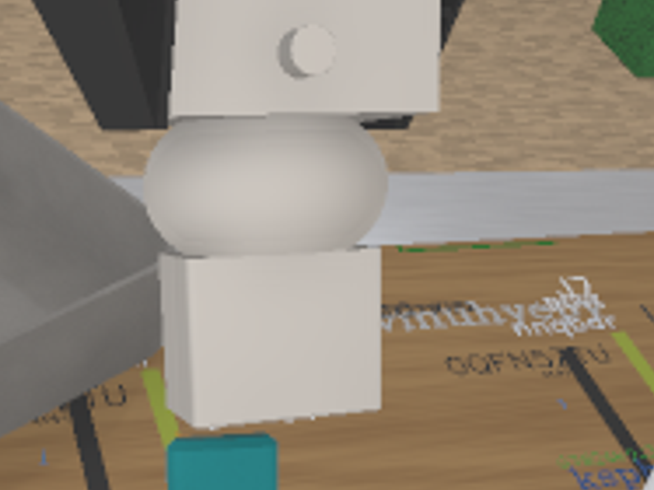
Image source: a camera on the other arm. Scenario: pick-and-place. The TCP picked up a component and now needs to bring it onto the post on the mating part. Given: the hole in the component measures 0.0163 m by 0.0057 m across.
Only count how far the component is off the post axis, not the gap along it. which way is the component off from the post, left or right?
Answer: right

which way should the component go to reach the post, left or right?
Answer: left

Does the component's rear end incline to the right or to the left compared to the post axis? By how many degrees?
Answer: 1 degree left

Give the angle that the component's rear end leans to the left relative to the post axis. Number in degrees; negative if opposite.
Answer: 1

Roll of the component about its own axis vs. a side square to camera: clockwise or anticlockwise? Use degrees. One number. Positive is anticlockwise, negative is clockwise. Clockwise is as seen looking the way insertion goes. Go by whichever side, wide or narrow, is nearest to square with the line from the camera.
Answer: 19

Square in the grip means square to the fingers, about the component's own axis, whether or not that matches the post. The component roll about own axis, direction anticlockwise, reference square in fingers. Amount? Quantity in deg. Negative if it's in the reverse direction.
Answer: -29

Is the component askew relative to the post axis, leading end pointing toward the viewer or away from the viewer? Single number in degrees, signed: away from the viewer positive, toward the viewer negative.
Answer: -2

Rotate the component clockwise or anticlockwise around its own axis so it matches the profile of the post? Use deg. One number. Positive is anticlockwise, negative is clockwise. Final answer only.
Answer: -9

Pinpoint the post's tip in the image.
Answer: (221, 436)

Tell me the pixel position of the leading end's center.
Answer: (272, 409)

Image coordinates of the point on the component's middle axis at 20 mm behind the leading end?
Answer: (268, 254)

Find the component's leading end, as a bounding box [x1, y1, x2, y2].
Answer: [165, 391, 384, 430]

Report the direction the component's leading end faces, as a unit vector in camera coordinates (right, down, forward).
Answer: [0.03, 0.96, 0.26]

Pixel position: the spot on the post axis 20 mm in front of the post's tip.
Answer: (218, 285)

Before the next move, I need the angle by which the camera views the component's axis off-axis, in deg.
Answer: 78

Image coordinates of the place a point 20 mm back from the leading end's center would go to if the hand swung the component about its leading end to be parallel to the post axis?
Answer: (271, 254)

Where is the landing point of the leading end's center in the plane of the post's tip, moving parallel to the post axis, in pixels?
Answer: (272, 437)

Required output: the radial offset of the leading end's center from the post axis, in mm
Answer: 6.8
